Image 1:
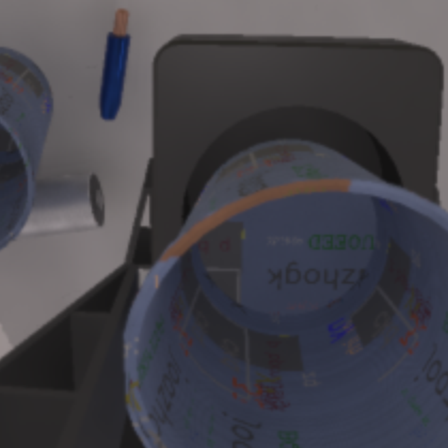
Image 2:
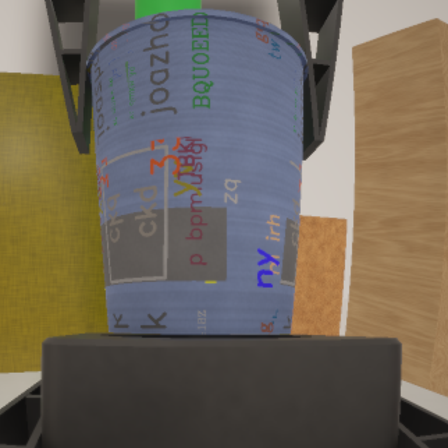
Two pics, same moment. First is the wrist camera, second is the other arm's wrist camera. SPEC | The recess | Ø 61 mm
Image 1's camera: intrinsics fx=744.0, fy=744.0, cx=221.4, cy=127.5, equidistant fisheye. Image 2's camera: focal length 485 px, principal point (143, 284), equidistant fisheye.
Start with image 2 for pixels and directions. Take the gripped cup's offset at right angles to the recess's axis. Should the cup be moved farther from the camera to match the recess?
Yes

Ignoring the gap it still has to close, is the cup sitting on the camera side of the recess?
Yes

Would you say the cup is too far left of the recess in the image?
Yes

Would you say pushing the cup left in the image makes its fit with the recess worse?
Yes
